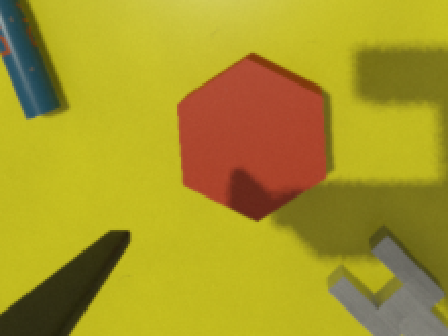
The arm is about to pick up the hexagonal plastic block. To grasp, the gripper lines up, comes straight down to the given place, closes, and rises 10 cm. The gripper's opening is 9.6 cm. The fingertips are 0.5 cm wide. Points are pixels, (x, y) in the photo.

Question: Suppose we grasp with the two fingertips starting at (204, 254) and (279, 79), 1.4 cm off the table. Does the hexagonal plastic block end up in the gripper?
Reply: No.
